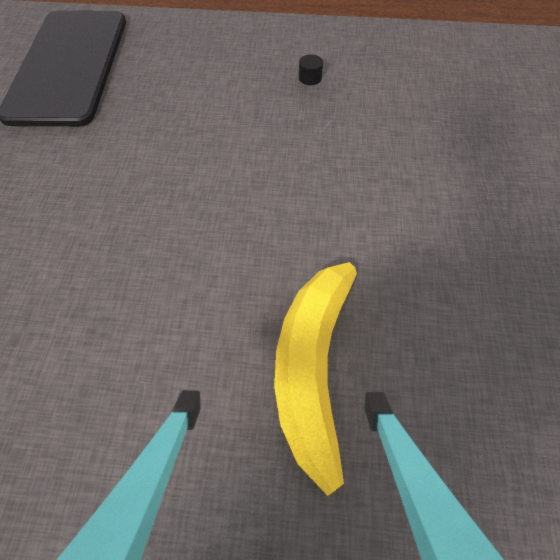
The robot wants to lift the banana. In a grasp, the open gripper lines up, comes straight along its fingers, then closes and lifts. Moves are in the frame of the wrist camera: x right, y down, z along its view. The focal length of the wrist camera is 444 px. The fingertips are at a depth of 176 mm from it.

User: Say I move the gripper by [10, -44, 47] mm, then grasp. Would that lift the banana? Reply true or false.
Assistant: false

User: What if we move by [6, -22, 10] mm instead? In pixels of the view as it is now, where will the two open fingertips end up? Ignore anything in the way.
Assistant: [219, 340] and [374, 341]

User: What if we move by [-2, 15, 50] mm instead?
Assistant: [214, 402] and [341, 403]
